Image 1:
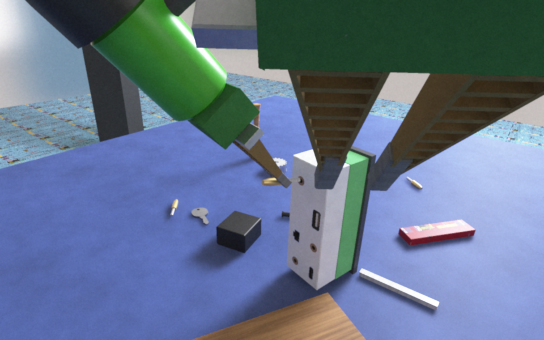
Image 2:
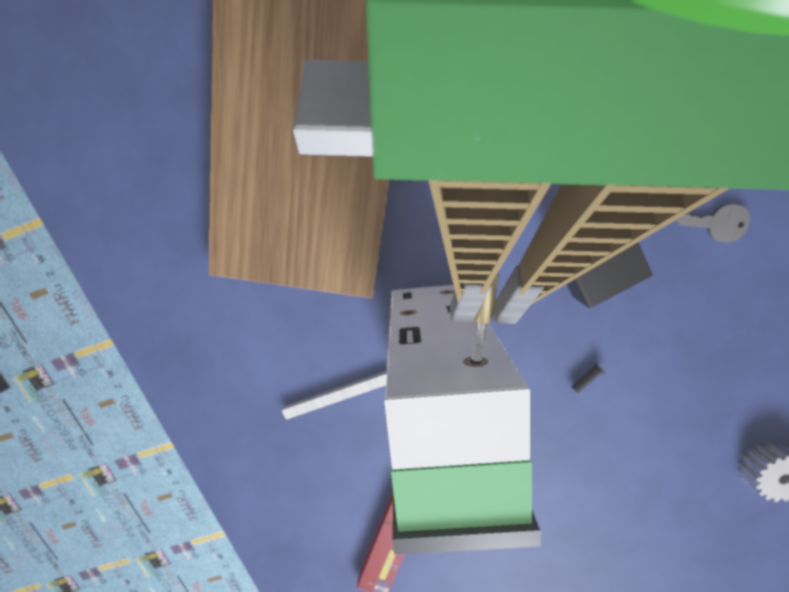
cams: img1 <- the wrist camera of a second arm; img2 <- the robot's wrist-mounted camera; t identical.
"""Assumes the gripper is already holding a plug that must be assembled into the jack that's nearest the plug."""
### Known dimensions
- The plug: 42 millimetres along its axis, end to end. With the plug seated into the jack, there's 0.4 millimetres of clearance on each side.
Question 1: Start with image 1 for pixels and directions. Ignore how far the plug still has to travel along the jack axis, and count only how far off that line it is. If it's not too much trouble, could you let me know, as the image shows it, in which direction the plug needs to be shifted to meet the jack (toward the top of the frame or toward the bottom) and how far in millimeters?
Toward the bottom of the frame, 2 mm
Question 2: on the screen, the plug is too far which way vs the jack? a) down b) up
b
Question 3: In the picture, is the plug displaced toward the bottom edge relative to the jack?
No
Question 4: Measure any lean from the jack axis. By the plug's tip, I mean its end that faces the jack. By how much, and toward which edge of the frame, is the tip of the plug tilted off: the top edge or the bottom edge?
12° toward the bottom edge
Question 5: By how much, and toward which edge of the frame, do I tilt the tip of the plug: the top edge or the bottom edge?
12° toward the top edge
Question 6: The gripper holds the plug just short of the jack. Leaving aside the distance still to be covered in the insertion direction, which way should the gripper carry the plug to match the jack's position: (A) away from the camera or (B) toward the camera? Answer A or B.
A
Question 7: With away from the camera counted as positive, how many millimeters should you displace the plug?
1 mm
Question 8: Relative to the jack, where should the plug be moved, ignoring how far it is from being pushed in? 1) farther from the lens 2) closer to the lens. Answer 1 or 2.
1
